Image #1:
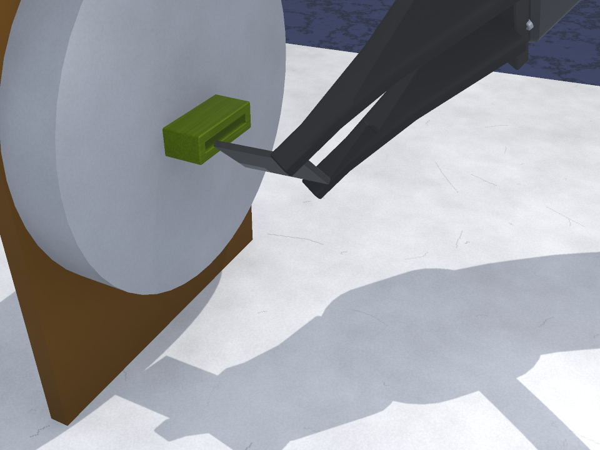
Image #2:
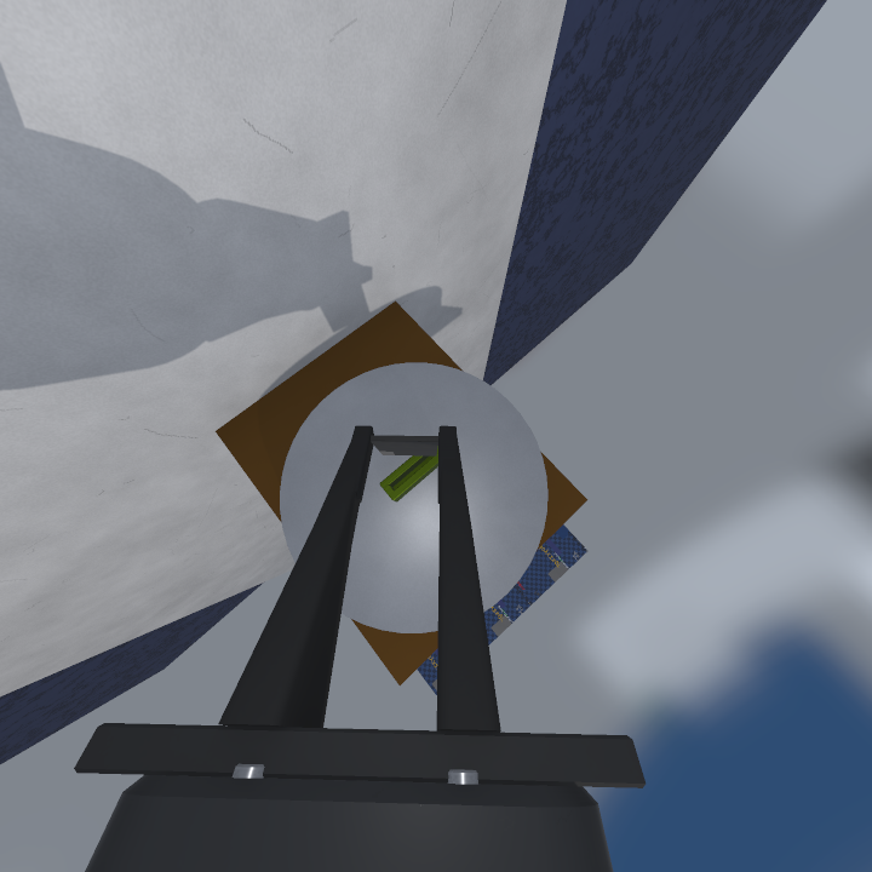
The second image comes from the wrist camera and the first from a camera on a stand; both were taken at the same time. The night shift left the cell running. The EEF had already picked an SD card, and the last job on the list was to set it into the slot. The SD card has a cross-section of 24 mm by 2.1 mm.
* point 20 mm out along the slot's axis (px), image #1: (280, 144)
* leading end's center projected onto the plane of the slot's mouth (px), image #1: (222, 152)
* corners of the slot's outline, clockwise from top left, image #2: (389, 484), (432, 448), (437, 453), (394, 490)
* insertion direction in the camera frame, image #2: [-0.01, 0.25, 0.97]

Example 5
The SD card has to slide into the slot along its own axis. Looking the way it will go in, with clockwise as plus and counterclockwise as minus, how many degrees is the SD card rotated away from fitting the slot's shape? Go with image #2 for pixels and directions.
+42°

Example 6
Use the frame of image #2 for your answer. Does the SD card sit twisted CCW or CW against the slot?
It sits twisted 42° CW.
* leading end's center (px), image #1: (230, 154)
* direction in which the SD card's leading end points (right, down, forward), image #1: [-0.90, -0.21, 0.38]
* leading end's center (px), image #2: (409, 453)
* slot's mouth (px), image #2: (413, 468)
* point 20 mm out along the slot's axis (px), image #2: (410, 461)
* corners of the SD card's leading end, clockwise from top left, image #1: (215, 140), (246, 161), (244, 167), (213, 146)
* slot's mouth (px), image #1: (226, 132)

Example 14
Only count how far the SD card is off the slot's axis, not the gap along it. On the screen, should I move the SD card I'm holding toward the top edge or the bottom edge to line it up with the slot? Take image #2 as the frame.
bottom
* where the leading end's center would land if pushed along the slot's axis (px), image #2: (410, 454)

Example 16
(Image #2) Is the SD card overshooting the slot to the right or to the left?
left
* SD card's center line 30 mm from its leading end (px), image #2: (404, 439)
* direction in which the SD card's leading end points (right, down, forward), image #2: [-0.03, 0.22, 0.98]
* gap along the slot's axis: 3.0 mm

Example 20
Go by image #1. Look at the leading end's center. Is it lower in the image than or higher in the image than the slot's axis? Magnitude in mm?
lower, 6.8 mm

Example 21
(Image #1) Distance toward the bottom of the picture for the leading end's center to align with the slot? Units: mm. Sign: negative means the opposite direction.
-6.8

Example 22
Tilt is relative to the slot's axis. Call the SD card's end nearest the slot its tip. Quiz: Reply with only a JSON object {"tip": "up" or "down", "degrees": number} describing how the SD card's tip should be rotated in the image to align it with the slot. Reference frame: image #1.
{"tip": "up", "degrees": 2}

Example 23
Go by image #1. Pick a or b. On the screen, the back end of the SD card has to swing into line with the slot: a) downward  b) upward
a
